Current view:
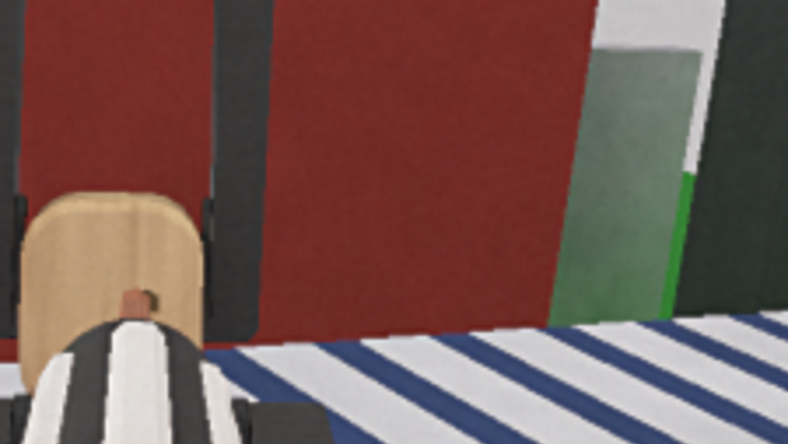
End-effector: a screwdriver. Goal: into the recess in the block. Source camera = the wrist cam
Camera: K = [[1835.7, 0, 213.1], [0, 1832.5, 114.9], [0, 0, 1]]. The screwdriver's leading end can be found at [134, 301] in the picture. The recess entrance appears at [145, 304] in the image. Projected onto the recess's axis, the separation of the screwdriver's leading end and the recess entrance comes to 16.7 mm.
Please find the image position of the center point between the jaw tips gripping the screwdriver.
[130, 426]

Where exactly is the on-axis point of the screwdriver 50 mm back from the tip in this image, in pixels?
[132, 385]

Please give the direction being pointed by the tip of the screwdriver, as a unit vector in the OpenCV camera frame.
[-0.04, -0.08, 1.00]

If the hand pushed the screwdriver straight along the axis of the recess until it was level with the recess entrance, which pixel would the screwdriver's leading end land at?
[134, 285]

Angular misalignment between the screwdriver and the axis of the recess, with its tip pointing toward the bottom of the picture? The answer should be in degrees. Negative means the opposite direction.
-2

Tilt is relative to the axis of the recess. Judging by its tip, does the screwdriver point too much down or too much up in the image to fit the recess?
up

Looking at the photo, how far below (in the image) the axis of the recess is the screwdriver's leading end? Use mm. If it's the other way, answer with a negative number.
-2.7

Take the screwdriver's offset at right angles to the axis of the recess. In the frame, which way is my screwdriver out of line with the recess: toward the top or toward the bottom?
top

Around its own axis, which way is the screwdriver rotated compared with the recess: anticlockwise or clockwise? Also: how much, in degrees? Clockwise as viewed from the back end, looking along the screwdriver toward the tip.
Unclear from this view: probably between 22 degrees clockwise and 8 degrees anticlockwise. A closer look or another angle would help.

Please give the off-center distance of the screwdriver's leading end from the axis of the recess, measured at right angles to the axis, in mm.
3.2 mm
